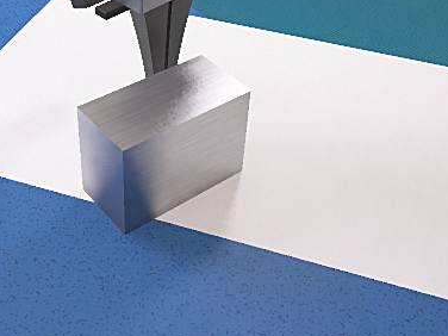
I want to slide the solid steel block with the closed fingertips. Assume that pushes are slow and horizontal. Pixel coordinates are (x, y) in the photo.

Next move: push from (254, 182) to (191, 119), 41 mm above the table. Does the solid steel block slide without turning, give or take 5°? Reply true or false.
false
